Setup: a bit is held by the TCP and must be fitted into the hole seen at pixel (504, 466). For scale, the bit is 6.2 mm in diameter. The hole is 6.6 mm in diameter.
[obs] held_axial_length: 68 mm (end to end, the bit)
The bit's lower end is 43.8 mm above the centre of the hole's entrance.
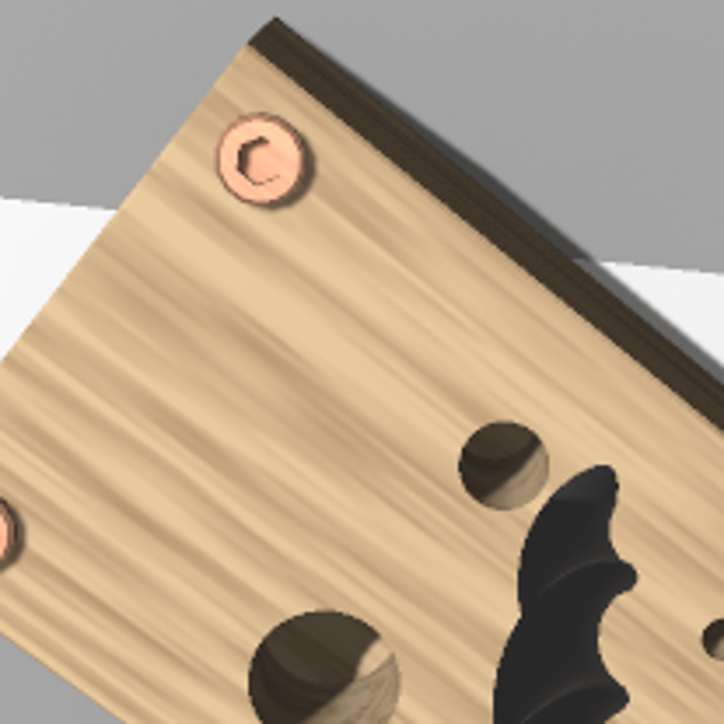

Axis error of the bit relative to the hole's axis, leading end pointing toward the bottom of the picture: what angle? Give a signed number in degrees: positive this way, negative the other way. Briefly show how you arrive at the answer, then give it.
Leading end at (586, 513)
20 mm back along its center line: (567, 653)
If it were straight, that would be at (618, 618)
The difference has a component of 36.0 px toward the bottom of the picture
At about 20.53 px/mm, that's 36.0 / 20.53 = 1.8 mm
Its back end leans asin(1.8 / 20) = 5° that way, so its leading end points toward the top of the picture
Answer: -5
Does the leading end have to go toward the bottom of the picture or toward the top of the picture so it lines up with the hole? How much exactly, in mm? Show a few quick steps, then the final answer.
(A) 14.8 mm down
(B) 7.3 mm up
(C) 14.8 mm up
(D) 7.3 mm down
Leading end at (586, 513), hole at (504, 466)
Gap along the axis ≈ 43.8 mm
Pushed straight in, it lands at (541, 365)
Its miss has a component of 99.9 px toward the top of the picture
Scale that way ≈ 13.66 px/mm
Offset = 99.9 / 13.66 = 7.3 mm
Answer: D
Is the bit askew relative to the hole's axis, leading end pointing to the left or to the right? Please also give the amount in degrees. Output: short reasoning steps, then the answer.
Leading end at (586, 513)
20 mm back along its center line: (567, 653)
If it were straight, that would be at (618, 618)
The difference has a component of 50.5 px to the left
At about 21.4 px/mm, that's 50.5 / 21.4 = 2.4 mm
Its back end leans asin(2.4 / 20) = 7° that way, so its leading end points to the right
Answer: 7 degrees right
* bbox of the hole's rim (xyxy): [458, 421, 549, 510]
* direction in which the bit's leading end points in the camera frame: [0.04, -0.38, 0.92]
